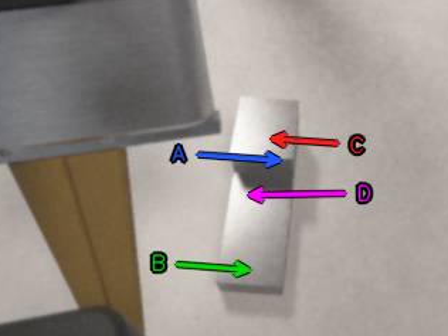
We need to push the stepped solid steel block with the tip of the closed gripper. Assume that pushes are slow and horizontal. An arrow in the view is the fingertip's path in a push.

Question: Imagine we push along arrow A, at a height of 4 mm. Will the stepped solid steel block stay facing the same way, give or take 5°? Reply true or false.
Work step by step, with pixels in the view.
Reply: The push goes from [198, 154] to [278, 160].
In the view, it goes mostly right.
The center of mass is at [263, 179]. Projected to the push's height, it's at [264, 187].
The push's line passes above the center of mass.
Pushing right, above the center of mass, turns it clockwise.
Answer: false
